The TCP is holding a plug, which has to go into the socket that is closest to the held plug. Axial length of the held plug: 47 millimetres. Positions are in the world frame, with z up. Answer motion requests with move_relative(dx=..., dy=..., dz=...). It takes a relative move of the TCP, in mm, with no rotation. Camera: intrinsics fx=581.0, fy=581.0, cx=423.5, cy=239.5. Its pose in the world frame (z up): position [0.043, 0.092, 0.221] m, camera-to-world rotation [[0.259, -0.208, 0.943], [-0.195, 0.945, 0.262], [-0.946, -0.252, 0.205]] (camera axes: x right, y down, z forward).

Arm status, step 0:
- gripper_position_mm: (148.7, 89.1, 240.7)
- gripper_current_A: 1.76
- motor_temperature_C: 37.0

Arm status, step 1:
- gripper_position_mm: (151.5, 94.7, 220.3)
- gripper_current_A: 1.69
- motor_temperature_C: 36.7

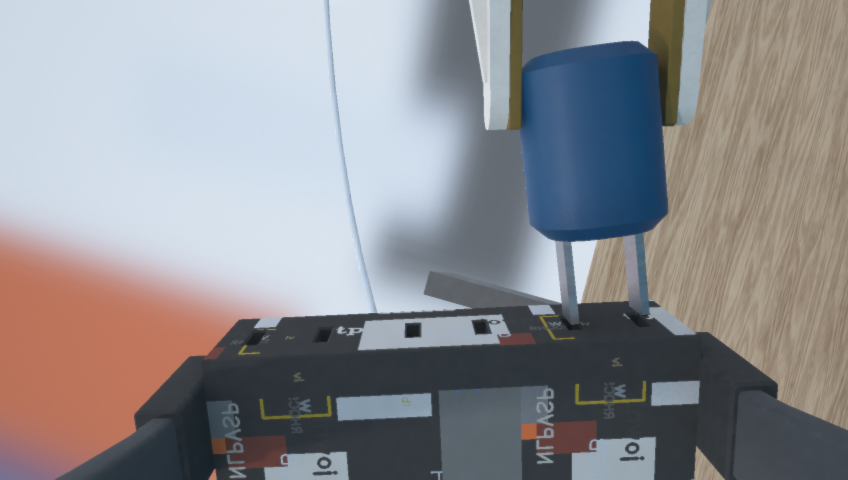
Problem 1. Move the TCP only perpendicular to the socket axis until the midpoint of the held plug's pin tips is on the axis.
move_relative(dx=0.1, dy=0.0, dz=0.0)

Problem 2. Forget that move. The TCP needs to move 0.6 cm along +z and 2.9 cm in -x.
move_relative(dx=-29.0, dy=0.0, dz=6.0)

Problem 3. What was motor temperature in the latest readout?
36.7 C

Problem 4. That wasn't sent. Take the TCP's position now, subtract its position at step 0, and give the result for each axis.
(2.8, 5.6, -20.4)
